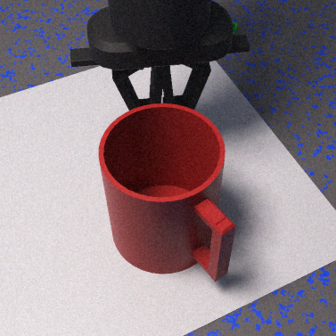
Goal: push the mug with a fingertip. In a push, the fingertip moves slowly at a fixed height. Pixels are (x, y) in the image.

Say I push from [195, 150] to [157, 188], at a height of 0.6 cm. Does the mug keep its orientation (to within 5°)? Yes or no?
No
